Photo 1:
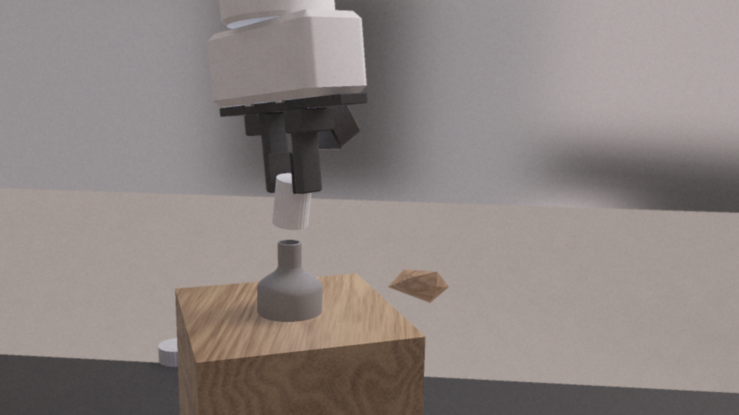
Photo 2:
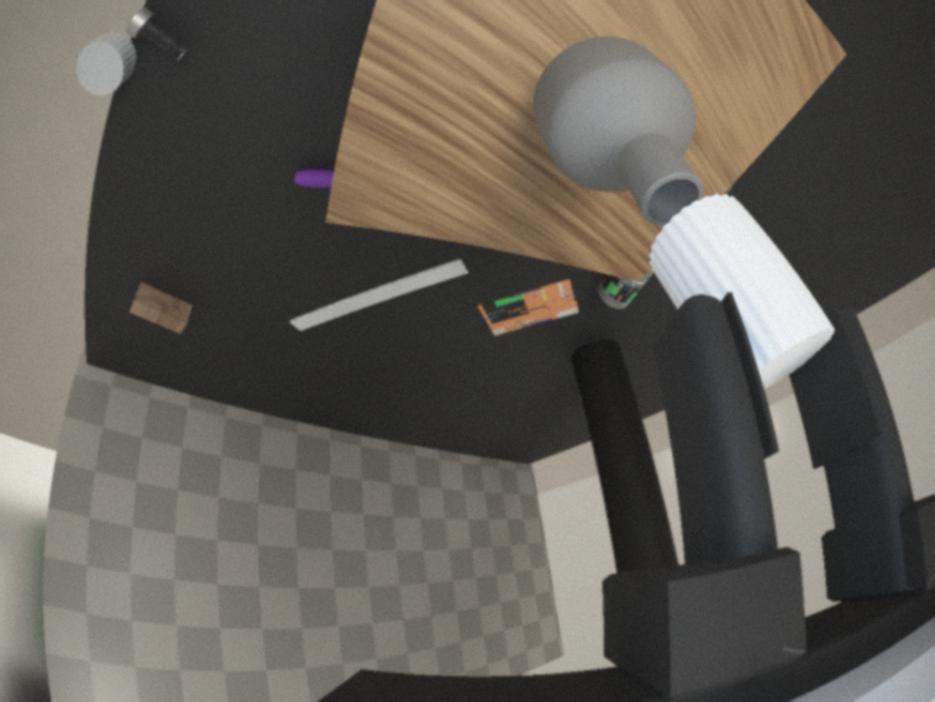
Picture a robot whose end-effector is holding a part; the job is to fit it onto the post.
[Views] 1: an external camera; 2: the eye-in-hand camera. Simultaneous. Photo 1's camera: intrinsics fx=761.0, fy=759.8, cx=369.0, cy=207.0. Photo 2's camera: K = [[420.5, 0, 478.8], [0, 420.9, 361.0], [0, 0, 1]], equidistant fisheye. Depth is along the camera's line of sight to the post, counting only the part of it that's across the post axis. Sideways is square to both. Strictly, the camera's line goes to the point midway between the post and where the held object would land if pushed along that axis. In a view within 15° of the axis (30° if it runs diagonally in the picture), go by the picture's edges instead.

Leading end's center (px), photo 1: [290, 223]
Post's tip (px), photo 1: [289, 242]
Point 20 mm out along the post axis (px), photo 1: [289, 211]
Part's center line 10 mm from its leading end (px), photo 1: [291, 209]
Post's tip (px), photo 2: [673, 201]
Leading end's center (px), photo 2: [697, 238]
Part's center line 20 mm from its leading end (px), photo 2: [753, 319]
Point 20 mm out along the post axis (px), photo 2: [714, 271]
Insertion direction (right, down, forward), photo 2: [-0.13, -0.87, 0.48]
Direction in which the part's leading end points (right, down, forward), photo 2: [-0.28, -0.83, 0.48]
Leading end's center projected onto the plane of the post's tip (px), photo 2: [673, 198]
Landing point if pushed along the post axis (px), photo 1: [290, 241]

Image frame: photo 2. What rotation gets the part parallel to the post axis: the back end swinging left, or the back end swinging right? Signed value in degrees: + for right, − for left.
-7

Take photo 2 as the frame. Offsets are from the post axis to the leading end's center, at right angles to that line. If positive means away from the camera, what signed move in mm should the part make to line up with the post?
+0.8 mm

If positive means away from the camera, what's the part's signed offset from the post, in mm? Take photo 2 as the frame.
-0.8 mm
